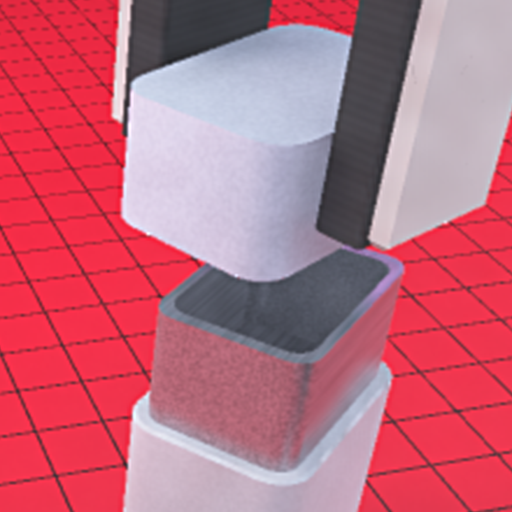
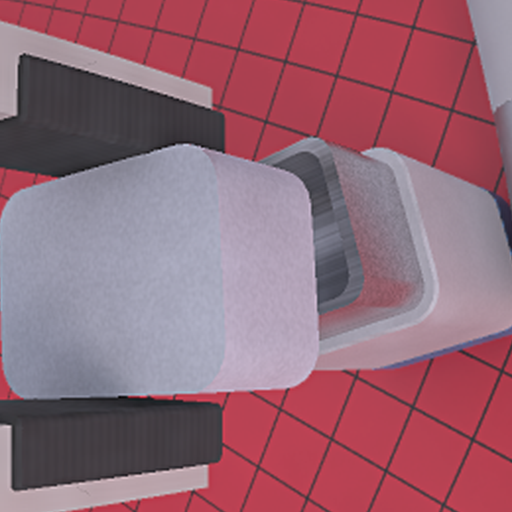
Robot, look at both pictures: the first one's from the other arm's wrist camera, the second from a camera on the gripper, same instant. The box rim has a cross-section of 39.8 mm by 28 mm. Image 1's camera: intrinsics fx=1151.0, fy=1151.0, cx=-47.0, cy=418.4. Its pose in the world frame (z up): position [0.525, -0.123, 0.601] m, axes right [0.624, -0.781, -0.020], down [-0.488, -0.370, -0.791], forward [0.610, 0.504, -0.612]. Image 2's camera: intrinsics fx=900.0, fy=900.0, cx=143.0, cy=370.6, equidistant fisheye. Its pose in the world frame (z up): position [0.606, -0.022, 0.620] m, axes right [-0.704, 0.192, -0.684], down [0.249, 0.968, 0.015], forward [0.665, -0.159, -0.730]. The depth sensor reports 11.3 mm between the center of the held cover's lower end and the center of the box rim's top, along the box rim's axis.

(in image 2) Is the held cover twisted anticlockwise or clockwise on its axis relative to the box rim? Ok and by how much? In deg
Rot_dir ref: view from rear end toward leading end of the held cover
clockwise, 11.9 deg

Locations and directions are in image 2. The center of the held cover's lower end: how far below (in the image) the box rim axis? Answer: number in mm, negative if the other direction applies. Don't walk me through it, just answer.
6.8

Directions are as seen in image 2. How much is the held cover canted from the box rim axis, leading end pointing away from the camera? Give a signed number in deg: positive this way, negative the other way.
0.0

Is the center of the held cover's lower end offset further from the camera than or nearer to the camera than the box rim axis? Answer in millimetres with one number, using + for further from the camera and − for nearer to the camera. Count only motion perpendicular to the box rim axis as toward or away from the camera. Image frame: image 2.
0.5

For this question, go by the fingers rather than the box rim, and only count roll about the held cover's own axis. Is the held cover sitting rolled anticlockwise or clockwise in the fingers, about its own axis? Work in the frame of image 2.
anticlockwise
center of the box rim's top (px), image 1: (283, 285)
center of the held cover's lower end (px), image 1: (269, 207)
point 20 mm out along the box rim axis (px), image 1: (303, 175)
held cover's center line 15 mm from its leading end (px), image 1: (283, 120)
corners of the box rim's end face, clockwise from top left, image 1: (148, 309), (261, 216), (412, 262), (310, 370)
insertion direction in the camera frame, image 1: [0.02, 0.79, 0.61]
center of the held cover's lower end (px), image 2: (197, 289)
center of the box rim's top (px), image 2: (248, 252)
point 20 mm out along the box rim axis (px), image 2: (167, 241)
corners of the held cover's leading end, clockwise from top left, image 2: (96, 211), (309, 163), (322, 387), (103, 395)
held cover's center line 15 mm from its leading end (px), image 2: (131, 283)
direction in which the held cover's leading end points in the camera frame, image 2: [0.68, -0.02, 0.73]
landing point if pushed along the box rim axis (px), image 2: (240, 292)
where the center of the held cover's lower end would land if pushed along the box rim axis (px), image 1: (259, 266)
